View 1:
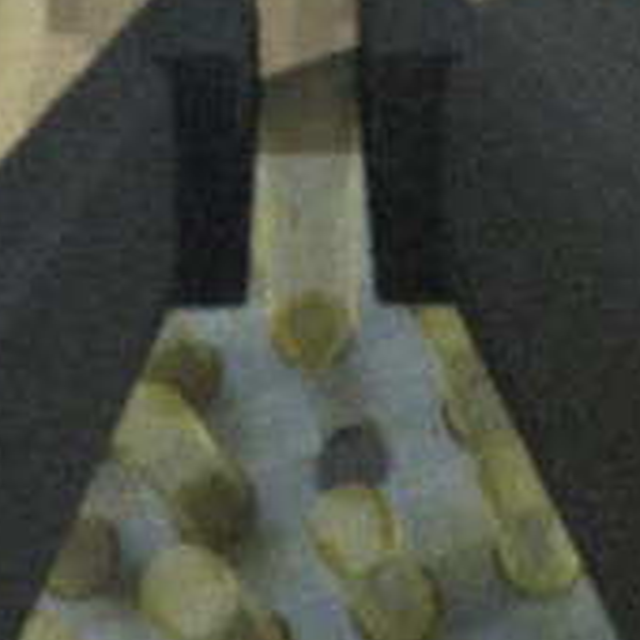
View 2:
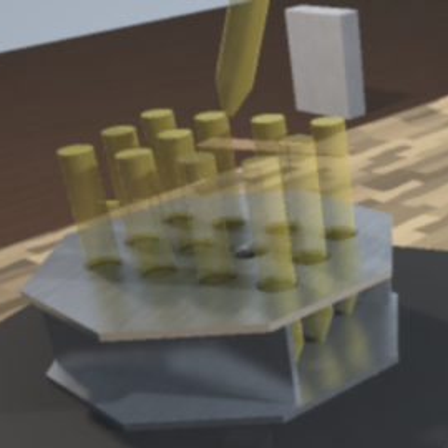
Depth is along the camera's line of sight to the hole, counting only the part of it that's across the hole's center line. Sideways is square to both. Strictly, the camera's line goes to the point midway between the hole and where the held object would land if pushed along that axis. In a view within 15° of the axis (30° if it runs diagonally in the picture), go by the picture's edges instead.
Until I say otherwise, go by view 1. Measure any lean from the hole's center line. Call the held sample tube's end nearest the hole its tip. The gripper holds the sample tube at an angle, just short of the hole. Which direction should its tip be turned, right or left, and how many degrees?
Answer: Right, 17 degrees

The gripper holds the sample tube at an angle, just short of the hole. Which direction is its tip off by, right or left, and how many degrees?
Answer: Left, 17 degrees

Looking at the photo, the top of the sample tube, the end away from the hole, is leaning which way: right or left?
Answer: right

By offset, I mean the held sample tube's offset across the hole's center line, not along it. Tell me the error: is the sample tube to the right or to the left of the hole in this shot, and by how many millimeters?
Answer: To the right, 0.9 millimeters

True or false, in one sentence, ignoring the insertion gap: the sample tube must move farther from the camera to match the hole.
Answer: True, it must move farther from the camera.

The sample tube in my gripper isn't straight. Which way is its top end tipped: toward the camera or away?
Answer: Away from the camera.
